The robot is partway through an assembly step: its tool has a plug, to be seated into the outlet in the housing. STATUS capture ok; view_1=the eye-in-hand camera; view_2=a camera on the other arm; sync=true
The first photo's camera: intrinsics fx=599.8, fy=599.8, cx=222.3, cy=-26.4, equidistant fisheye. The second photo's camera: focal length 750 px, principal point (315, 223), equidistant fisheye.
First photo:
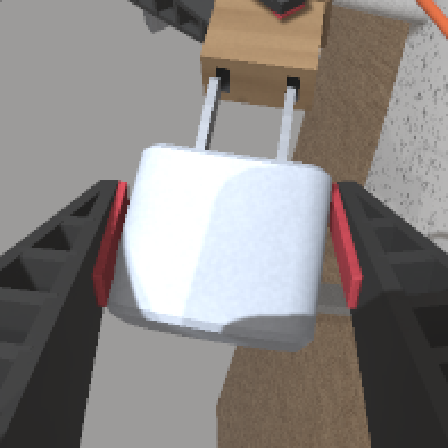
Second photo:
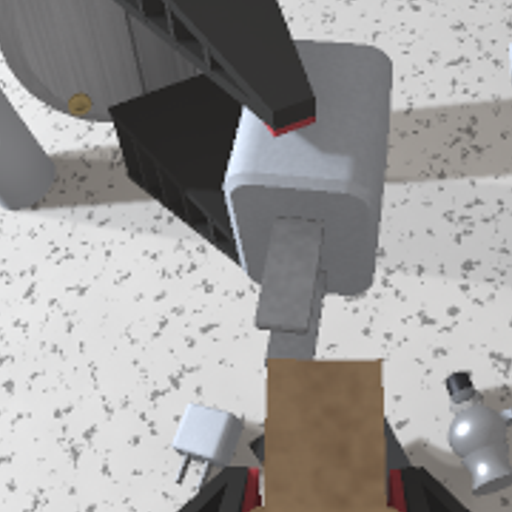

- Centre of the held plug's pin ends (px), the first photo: (252, 90)
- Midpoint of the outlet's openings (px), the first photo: (257, 85)
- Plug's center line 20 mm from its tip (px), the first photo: (233, 202)
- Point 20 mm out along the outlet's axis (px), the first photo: (237, 182)
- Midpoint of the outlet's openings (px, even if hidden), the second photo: (324, 390)
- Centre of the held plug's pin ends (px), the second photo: (284, 351)
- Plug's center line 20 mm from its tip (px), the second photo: (307, 218)
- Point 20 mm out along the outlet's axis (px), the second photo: (325, 247)
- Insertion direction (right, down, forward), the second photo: [-0.01, 0.85, -0.53]
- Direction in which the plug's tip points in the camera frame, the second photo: [-0.14, 0.83, -0.54]
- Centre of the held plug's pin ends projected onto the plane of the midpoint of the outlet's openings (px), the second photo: (283, 389)
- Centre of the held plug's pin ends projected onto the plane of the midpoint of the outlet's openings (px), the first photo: (257, 67)
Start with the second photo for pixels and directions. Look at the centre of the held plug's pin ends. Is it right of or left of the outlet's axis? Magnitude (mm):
5.0 mm left
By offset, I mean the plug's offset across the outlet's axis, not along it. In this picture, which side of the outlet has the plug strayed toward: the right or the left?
It has strayed toward the left.
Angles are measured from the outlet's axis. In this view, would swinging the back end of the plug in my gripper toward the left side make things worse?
No
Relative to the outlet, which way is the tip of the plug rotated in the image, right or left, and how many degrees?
Left, 8 degrees
